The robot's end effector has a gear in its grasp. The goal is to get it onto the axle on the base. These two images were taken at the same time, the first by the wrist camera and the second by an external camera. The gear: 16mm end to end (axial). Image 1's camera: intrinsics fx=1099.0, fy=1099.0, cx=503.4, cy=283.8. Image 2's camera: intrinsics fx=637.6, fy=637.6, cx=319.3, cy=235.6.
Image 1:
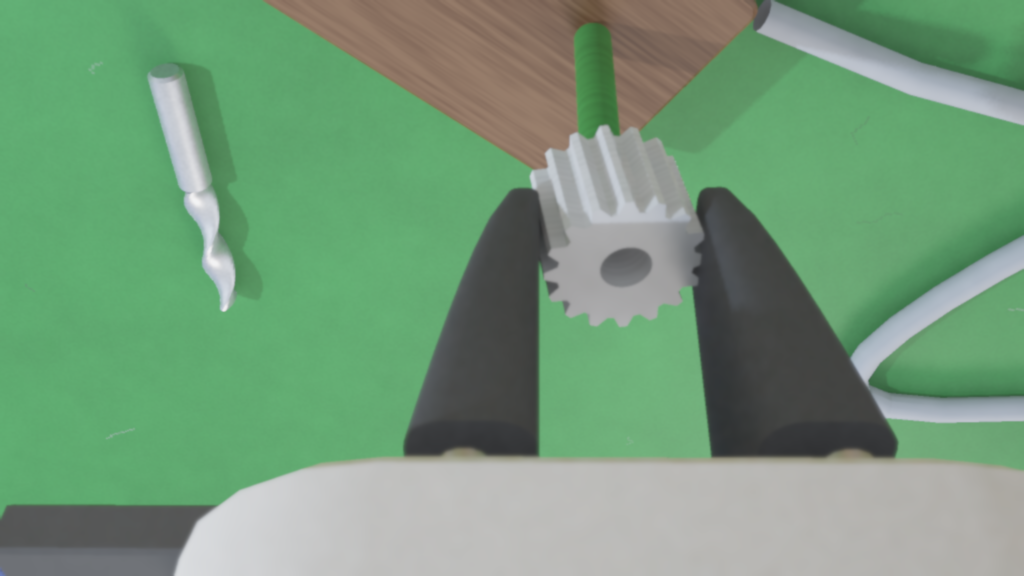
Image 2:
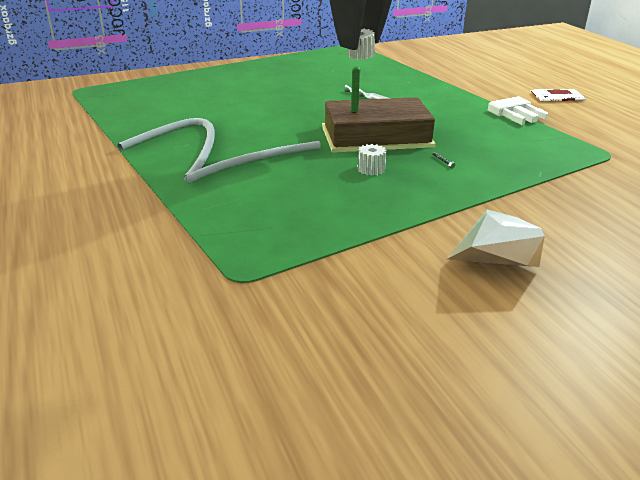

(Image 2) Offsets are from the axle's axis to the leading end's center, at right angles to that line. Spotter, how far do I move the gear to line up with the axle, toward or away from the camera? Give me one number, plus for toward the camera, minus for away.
-2.3 mm
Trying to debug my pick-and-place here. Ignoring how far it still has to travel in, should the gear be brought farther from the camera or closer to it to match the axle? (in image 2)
Farther
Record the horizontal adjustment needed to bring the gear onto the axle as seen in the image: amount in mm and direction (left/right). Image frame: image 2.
3.5 mm left
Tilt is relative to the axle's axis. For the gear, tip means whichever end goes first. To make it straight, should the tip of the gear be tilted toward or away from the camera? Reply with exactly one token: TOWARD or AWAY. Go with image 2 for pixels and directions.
TOWARD
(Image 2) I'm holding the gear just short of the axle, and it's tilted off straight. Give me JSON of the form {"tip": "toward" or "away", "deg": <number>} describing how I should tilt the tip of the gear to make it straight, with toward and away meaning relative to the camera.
{"tip": "toward", "deg": 6}
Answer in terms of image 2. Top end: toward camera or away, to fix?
away
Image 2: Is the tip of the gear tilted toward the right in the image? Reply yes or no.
yes
